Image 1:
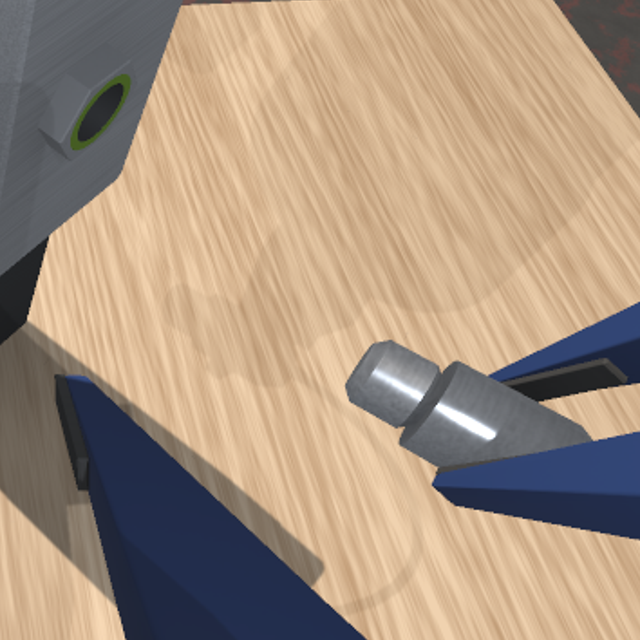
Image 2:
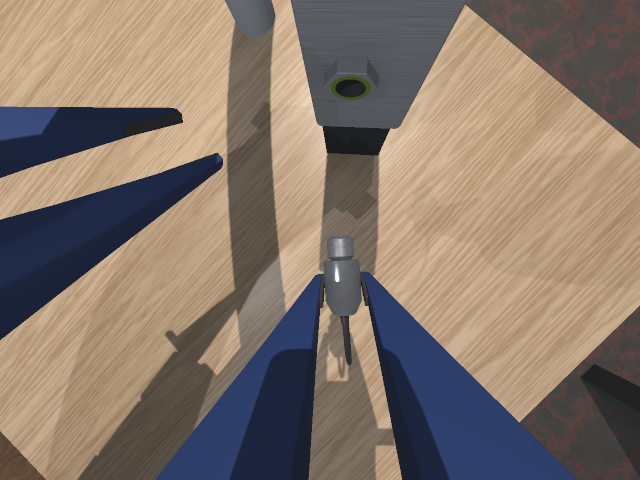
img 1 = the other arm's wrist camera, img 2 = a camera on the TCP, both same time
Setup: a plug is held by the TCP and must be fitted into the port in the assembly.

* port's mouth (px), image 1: (100, 113)
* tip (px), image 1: (359, 364)
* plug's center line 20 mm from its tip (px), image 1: (458, 420)
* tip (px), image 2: (339, 235)
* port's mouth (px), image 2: (350, 88)
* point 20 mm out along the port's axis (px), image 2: (347, 128)
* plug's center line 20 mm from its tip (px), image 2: (341, 271)
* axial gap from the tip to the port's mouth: 73.7 mm
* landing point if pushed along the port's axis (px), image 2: (349, 105)
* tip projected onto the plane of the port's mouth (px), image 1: (86, 160)
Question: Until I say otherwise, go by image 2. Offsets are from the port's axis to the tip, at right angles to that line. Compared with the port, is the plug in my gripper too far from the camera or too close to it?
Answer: It's too far from the camera.
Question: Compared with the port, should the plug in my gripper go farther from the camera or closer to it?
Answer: It should go closer to the camera.
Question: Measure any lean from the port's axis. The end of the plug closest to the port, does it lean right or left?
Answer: It leans left.
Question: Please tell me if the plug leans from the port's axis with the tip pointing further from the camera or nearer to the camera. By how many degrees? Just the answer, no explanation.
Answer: further, 4.2 deg
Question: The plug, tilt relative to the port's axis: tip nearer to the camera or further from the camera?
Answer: further
